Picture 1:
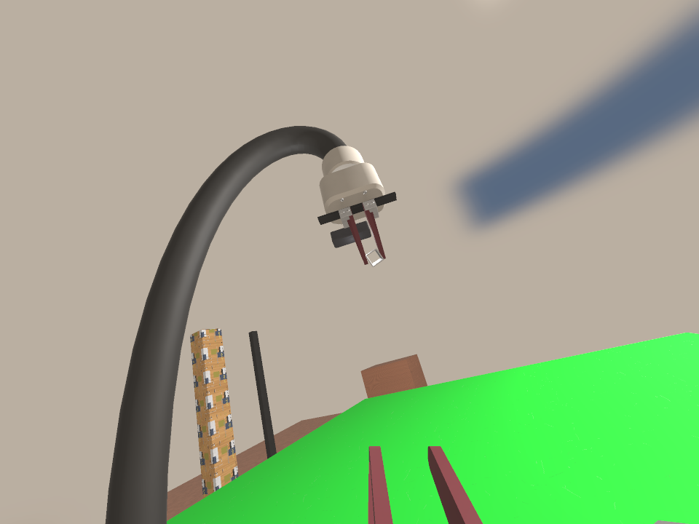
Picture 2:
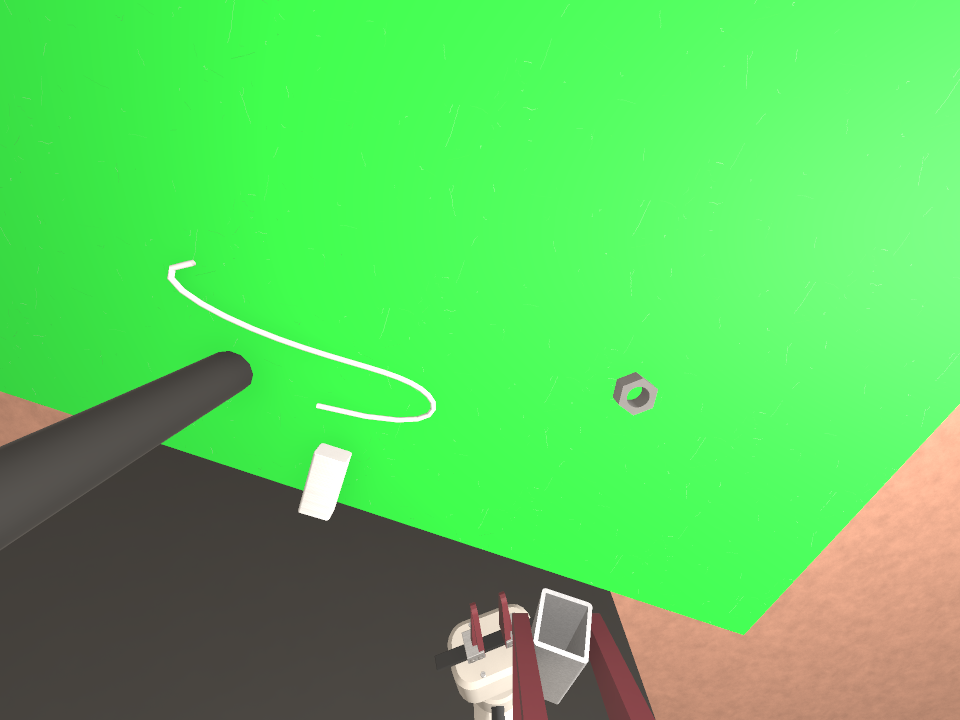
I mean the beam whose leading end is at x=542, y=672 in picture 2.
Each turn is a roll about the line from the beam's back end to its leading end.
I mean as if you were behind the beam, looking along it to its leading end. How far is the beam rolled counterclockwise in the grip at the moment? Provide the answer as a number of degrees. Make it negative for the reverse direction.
-17
